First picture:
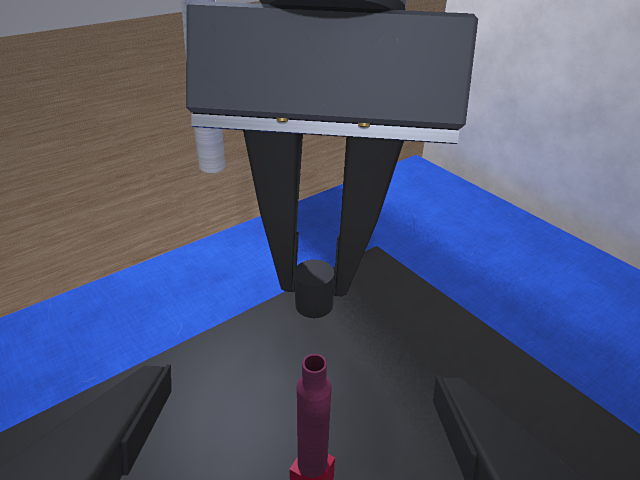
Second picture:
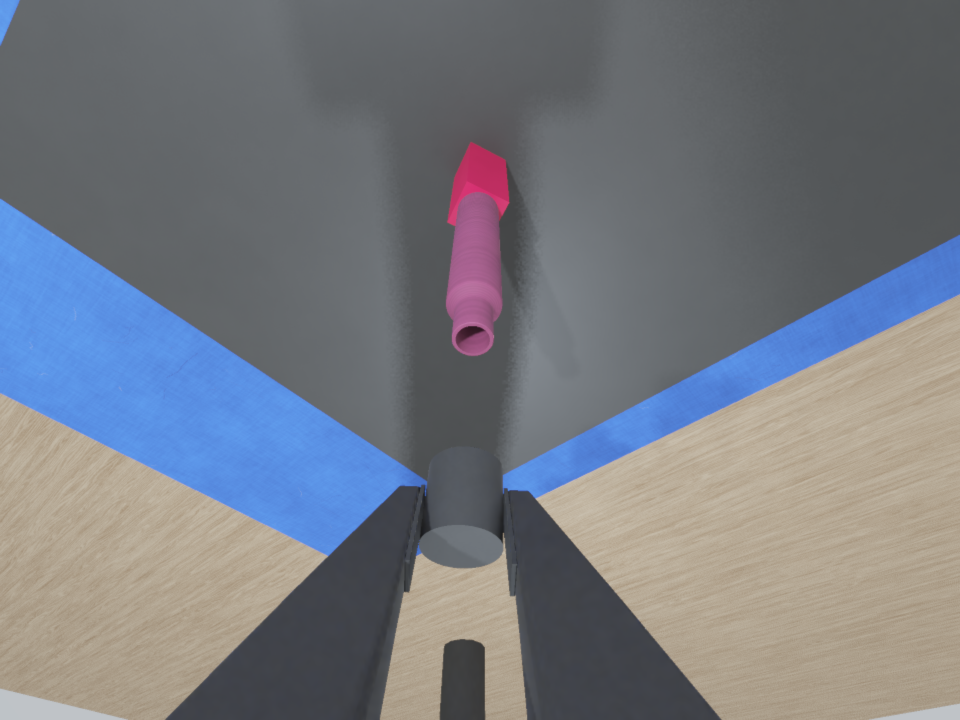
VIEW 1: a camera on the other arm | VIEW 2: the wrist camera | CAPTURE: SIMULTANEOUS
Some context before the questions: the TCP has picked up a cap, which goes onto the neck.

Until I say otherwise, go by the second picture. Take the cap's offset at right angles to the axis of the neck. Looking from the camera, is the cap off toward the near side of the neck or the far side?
Far side
